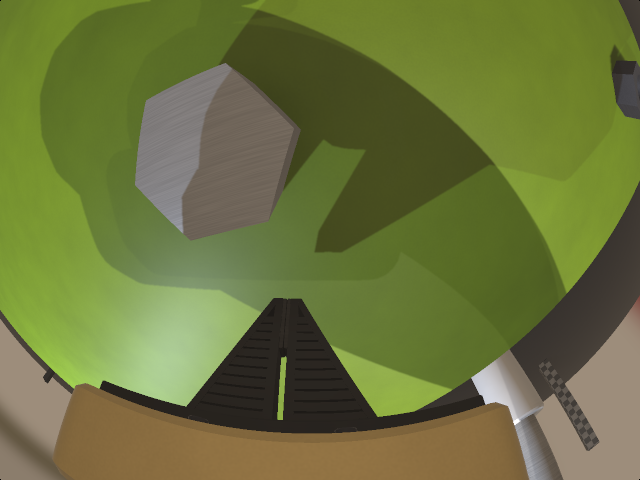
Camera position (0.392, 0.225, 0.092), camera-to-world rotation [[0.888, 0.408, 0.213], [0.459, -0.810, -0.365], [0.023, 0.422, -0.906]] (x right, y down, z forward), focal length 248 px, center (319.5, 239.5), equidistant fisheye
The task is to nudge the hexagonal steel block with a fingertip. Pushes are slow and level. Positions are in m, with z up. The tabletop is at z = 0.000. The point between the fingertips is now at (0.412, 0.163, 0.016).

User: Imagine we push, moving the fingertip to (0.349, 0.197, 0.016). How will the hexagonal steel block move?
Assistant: It slides, and turns clockwise by about 50° (seen from above).

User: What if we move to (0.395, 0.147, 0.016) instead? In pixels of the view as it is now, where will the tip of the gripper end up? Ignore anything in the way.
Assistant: (237, 314)

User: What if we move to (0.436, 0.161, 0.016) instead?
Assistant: (338, 326)
